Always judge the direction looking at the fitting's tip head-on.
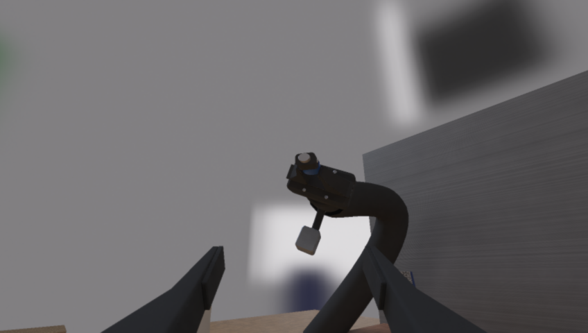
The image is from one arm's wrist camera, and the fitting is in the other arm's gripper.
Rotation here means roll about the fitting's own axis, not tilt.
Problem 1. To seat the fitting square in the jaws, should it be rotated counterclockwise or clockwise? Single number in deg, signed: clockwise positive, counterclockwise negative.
22.0
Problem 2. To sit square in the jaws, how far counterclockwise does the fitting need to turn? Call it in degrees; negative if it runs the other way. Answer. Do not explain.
-22.0
